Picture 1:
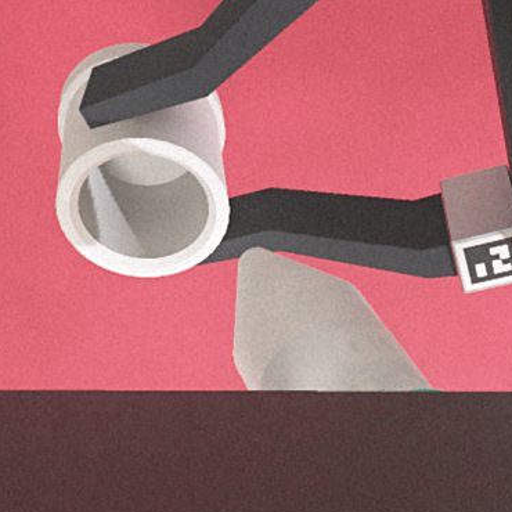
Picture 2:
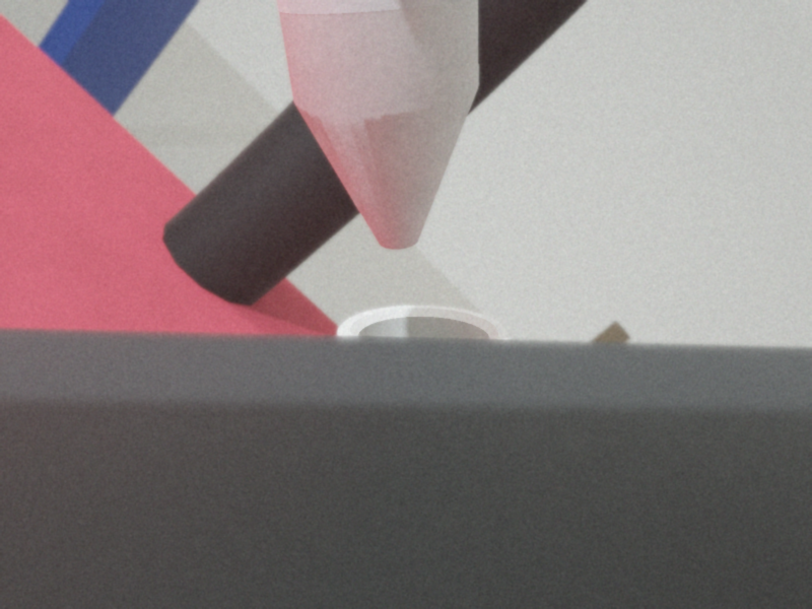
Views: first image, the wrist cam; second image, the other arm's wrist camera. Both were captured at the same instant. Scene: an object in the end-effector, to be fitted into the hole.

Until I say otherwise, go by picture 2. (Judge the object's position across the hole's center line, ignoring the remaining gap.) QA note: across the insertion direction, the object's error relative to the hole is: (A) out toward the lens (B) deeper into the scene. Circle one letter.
A
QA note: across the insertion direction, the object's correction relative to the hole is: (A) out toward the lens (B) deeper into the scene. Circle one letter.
B
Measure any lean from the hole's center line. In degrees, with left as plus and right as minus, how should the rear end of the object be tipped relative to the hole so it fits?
-5°
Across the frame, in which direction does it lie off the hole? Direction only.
left
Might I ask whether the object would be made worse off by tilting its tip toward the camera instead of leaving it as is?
No
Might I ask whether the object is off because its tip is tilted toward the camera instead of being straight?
No
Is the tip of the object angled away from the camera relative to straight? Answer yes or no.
yes
